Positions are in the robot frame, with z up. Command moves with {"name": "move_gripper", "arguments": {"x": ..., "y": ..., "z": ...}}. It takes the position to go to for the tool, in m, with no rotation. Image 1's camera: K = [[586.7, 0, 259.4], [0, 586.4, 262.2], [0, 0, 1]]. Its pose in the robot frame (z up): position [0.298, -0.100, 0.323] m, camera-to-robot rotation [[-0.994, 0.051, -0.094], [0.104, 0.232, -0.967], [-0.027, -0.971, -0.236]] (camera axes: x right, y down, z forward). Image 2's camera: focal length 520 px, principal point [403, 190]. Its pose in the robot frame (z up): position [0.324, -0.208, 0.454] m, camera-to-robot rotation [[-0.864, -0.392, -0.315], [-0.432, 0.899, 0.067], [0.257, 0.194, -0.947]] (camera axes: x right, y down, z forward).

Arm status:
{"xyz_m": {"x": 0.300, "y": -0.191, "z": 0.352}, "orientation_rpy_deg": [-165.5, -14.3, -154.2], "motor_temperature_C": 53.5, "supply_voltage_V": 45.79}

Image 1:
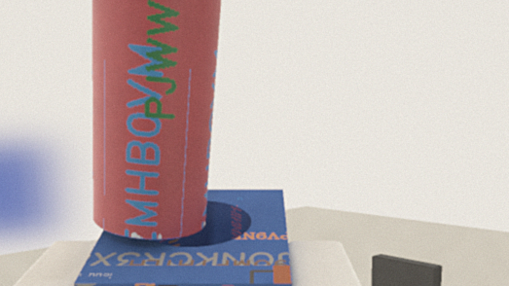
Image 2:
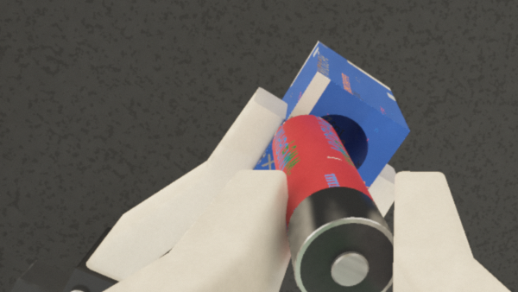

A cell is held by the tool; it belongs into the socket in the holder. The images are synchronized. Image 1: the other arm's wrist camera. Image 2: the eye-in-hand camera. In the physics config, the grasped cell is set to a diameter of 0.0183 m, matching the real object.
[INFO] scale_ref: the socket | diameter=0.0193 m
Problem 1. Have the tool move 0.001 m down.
{"name": "move_gripper", "arguments": {"x": 0.300, "y": -0.191, "z": 0.351}}

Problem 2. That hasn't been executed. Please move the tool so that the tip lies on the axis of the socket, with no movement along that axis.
{"name": "move_gripper", "arguments": {"x": 0.292, "y": -0.194, "z": 0.353}}
